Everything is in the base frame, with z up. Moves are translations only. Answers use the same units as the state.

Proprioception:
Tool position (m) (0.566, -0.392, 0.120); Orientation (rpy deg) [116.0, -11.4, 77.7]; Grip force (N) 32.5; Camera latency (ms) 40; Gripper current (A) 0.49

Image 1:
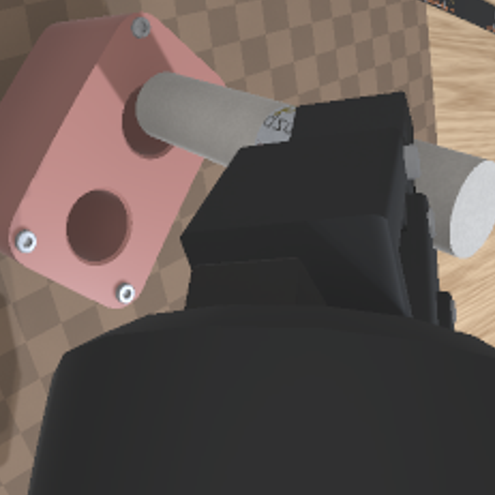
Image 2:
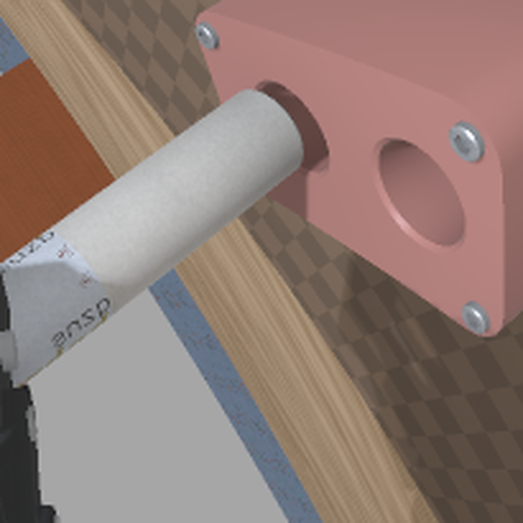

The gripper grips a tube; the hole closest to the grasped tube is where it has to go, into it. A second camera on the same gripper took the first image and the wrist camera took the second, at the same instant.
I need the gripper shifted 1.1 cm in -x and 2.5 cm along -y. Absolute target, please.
(0.555, -0.417, 0.120)

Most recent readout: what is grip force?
32.5 N
